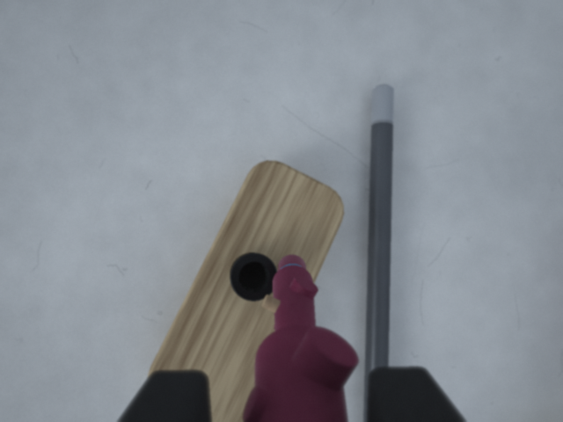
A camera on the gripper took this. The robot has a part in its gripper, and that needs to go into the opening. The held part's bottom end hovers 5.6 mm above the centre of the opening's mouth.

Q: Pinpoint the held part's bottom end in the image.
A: (291, 267)
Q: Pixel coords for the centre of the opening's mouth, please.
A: (254, 277)
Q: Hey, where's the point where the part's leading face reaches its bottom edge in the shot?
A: (291, 280)
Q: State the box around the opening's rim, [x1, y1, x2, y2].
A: [238, 261, 269, 292]
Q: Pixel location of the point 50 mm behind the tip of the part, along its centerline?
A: (300, 417)
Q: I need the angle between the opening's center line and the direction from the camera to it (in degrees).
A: 5.9°
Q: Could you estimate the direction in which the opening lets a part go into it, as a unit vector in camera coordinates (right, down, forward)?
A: [-0.15, 0.11, 0.98]
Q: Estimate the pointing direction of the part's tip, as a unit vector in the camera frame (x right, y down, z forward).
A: [0.01, -0.22, 0.97]
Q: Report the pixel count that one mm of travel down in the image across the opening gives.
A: 3.8
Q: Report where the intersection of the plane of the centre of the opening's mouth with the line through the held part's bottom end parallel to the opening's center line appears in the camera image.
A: (288, 266)
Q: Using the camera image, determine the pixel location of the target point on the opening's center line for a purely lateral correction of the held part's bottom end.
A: (255, 278)
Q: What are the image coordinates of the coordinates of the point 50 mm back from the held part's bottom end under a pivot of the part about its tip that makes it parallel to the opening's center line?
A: (362, 286)
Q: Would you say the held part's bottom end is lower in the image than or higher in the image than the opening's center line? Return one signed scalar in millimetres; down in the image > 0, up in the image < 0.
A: -3
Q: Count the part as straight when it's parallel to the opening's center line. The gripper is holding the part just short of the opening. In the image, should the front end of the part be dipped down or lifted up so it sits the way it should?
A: down
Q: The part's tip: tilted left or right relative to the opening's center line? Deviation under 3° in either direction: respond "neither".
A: Right
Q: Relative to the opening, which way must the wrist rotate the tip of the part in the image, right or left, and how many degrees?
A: Left, 8.3 degrees
